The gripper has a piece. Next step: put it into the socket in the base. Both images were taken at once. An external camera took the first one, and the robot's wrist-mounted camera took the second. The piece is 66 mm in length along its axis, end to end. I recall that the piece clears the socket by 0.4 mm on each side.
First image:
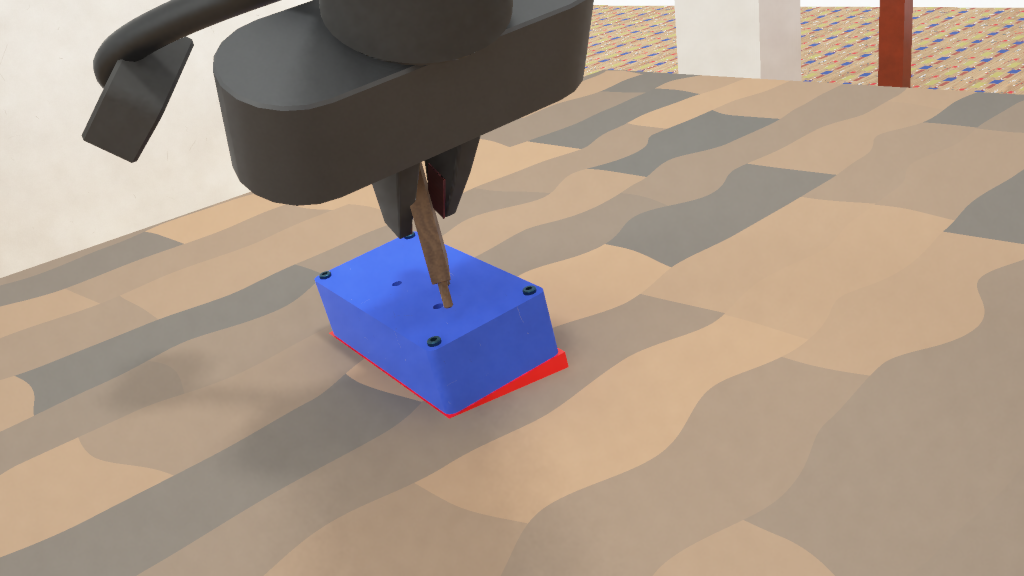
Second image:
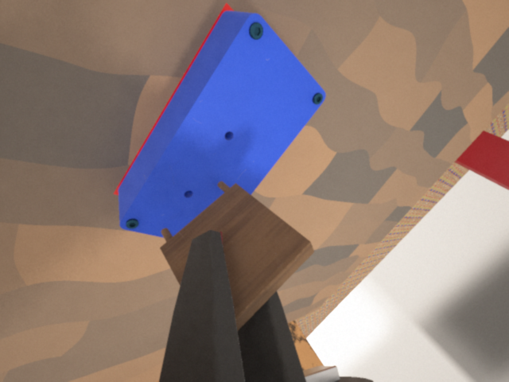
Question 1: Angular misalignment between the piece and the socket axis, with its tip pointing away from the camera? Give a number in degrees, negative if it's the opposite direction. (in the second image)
2
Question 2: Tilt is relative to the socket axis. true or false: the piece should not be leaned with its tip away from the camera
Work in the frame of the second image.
true
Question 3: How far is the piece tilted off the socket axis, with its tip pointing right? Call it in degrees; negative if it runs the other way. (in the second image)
-12
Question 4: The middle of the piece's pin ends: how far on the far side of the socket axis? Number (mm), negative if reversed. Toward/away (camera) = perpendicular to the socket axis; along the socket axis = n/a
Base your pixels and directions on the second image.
17
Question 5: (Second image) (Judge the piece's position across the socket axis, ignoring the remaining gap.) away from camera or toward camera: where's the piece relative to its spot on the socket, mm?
away from camera, 17 mm
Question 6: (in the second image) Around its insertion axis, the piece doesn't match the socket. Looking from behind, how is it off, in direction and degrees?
Clockwise by 27°
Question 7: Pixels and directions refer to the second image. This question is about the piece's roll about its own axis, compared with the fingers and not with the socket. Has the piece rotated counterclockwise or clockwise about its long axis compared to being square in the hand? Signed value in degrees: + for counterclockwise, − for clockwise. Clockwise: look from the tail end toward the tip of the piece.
-26
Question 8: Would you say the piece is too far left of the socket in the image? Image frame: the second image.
Yes
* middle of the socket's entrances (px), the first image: (416, 294)
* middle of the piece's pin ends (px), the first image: (447, 296)
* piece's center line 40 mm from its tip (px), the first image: (423, 209)
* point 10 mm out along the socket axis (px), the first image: (411, 275)
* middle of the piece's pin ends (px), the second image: (193, 206)
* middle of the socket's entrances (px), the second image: (208, 166)
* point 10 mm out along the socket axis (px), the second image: (213, 175)
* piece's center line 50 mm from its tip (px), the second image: (243, 264)
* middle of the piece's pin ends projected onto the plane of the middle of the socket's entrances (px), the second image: (191, 201)
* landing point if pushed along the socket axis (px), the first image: (450, 304)
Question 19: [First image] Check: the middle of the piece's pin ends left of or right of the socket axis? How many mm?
right, 13 mm
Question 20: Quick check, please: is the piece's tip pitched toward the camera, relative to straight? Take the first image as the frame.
Yes
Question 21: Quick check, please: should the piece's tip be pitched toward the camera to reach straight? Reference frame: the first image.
No
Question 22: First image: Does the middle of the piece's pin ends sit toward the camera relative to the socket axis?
yes
